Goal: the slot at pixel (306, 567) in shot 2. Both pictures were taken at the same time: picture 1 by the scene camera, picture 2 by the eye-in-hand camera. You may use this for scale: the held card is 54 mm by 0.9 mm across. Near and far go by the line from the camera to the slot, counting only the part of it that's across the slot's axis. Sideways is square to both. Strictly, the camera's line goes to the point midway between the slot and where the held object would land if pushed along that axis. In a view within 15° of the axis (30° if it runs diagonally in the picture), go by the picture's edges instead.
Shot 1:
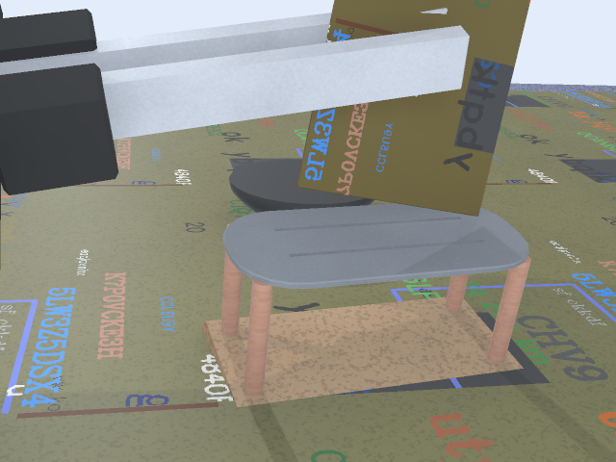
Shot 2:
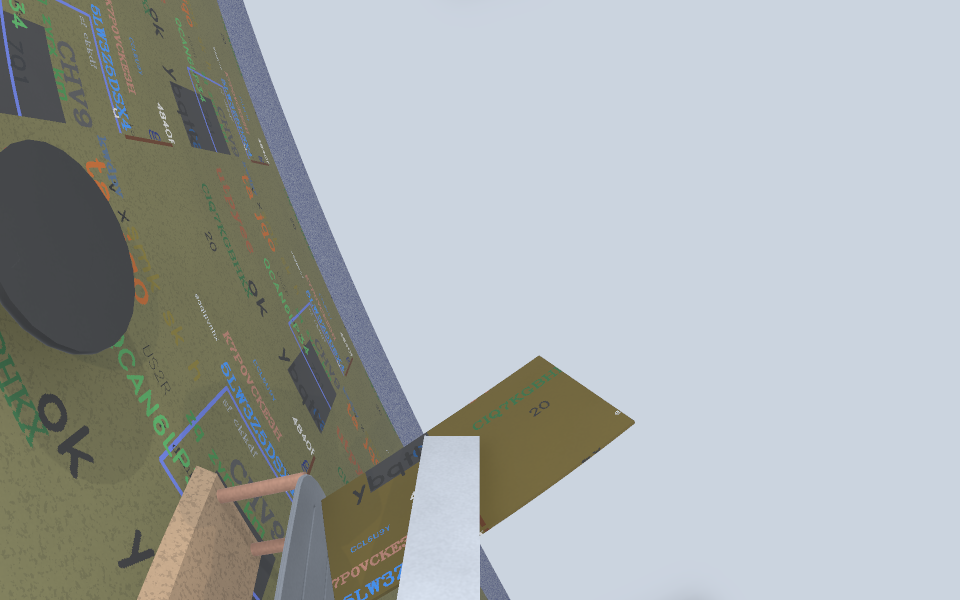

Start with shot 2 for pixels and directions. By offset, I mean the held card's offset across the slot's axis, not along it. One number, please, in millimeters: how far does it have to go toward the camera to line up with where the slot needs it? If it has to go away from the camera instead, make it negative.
+4 mm
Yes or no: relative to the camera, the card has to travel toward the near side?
Yes
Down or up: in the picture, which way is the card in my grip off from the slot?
up
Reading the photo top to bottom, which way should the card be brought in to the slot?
Toward the bottom
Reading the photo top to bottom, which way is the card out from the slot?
Toward the top
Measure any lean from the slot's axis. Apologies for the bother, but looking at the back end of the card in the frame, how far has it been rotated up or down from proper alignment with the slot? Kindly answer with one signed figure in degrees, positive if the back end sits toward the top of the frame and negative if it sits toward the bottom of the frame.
+19°
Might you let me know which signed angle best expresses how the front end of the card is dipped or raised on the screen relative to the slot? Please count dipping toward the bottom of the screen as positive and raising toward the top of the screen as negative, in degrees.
+19°
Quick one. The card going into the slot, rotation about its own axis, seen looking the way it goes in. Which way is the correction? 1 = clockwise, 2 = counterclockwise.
2
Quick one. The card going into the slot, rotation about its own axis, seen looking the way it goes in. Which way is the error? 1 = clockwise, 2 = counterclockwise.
1
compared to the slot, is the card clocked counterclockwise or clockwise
clockwise
